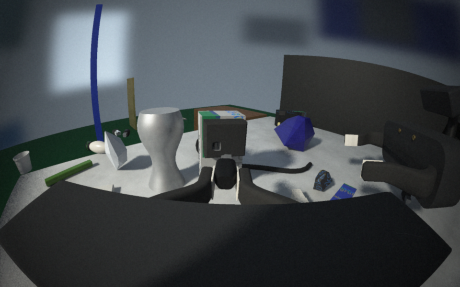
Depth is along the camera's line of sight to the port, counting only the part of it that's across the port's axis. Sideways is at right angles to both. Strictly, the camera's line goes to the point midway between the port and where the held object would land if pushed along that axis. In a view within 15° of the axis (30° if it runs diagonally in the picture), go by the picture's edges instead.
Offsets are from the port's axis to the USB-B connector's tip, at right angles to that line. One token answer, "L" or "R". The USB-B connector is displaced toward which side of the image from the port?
R
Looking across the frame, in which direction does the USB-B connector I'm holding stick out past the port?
To the right.
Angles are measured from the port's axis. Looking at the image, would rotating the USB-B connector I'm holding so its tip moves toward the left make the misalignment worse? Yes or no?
No
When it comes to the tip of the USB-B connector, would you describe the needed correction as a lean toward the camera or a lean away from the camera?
Toward
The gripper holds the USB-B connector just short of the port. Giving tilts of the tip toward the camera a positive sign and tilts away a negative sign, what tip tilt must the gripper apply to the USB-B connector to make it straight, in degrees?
+9°
